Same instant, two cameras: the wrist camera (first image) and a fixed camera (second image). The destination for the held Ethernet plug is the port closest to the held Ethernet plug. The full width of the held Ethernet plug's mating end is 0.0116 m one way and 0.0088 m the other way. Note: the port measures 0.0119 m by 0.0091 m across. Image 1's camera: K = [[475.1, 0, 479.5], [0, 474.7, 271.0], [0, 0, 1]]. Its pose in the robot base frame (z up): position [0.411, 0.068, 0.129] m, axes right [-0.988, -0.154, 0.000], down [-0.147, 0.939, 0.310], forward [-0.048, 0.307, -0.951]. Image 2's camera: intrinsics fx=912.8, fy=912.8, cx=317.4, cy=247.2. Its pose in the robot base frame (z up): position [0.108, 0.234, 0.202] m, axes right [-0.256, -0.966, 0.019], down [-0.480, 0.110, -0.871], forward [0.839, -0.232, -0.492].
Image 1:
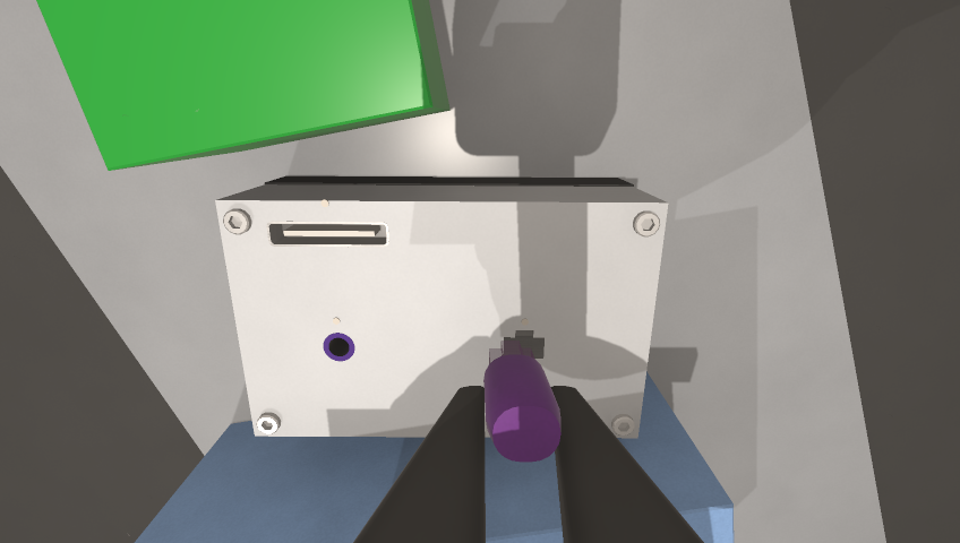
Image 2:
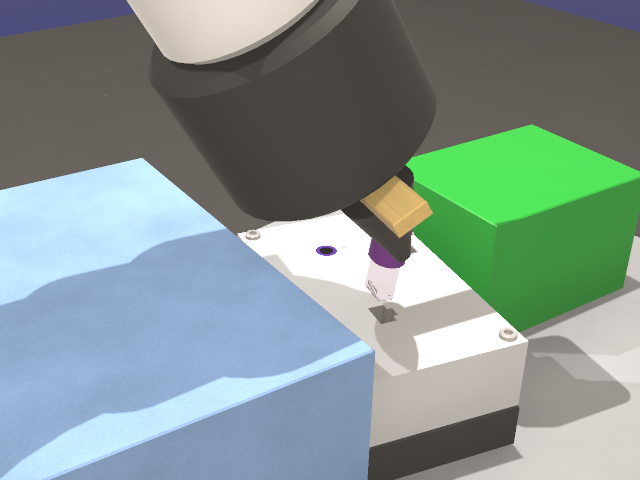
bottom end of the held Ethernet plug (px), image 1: (509, 359)
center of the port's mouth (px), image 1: (523, 348)
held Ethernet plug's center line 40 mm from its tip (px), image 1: (525, 428)
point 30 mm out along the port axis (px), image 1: (535, 407)
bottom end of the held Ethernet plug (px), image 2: (378, 293)
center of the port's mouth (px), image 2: (382, 314)
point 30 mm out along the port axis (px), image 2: (386, 247)
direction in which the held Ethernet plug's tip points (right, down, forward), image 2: [-0.17, 0.88, 0.44]
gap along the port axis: 7.1 mm
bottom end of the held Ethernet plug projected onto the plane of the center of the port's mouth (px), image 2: (377, 308)
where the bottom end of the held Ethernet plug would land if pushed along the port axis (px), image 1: (508, 347)
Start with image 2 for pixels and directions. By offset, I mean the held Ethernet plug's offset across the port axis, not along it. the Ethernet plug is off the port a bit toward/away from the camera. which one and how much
away, 4.1 mm
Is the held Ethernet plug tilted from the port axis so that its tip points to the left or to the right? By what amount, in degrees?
left, 8.4 degrees
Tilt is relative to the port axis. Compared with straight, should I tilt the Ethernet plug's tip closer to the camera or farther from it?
Farther from the camera.
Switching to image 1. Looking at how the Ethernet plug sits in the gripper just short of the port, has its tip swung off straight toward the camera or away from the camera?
Its tip has swung 9.0° away from the camera.
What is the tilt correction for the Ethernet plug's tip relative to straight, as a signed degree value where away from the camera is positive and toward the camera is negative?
-9.0°
